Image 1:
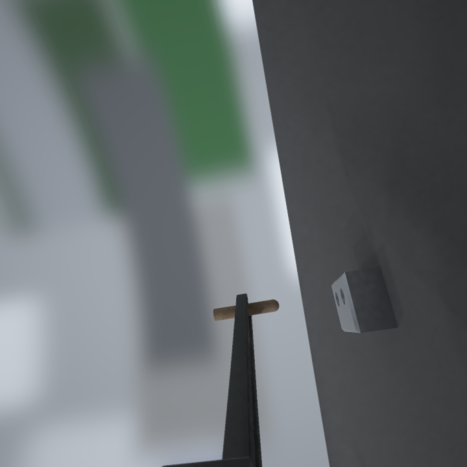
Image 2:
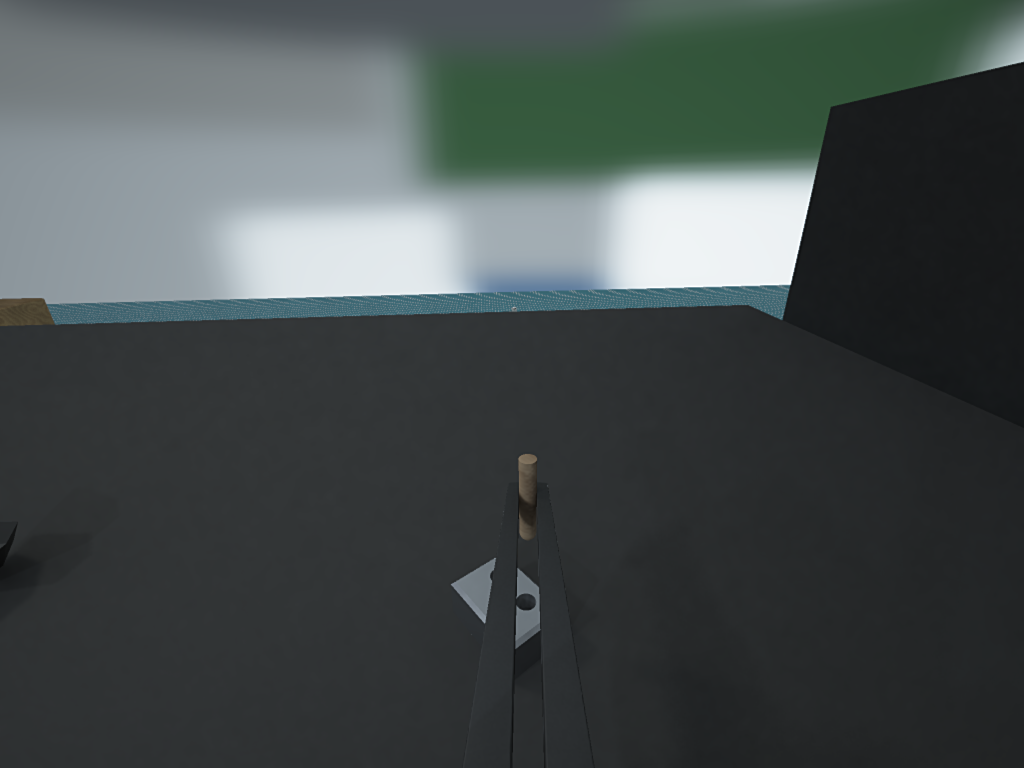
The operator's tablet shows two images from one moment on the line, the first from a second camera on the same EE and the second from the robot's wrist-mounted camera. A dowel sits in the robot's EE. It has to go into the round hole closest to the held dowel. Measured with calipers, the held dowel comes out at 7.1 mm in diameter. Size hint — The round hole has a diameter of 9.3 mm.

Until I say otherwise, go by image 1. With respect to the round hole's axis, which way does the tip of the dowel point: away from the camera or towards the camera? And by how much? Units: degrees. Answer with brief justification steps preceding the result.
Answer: If it were straight, the dowel would be seen about 91° from end-on
It's seen about 91° from end-on
Its tail end leans 91 - 91 = 0°
=> 0°
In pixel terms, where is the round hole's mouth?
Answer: (342, 296)
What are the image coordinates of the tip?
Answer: (279, 304)
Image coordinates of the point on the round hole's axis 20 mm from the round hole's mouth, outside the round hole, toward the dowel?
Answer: (307, 301)
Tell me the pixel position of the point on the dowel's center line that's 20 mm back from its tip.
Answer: (245, 309)
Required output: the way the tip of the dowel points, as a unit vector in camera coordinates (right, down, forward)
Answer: [0.98, -0.18, -0.11]
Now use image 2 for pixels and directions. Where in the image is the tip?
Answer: (527, 537)
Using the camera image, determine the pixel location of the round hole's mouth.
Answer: (526, 601)
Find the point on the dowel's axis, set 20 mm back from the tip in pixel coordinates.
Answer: (527, 499)
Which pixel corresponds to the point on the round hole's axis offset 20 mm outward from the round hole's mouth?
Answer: (525, 568)
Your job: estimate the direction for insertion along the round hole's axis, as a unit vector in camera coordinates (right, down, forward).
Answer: [0.02, 0.92, 0.40]
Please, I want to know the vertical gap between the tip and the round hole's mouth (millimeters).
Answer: 36.5
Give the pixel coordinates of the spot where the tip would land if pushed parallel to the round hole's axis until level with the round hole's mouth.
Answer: (528, 600)
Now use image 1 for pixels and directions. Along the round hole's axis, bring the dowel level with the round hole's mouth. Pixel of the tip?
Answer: (342, 294)
